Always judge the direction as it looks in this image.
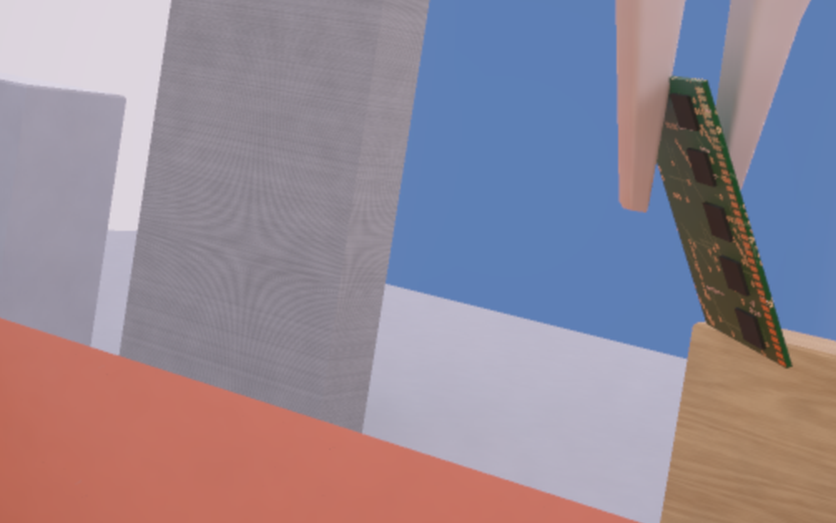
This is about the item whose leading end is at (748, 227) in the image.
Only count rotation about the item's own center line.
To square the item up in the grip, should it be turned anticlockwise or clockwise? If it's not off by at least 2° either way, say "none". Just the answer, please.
clockwise
